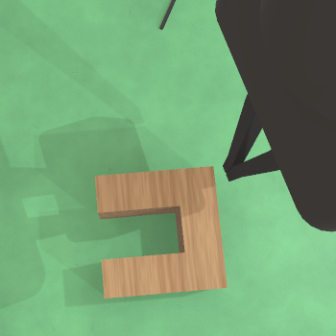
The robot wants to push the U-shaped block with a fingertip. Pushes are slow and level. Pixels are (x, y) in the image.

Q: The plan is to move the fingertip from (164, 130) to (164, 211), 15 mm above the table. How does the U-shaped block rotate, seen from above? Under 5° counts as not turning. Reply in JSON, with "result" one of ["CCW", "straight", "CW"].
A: {"result": "straight"}
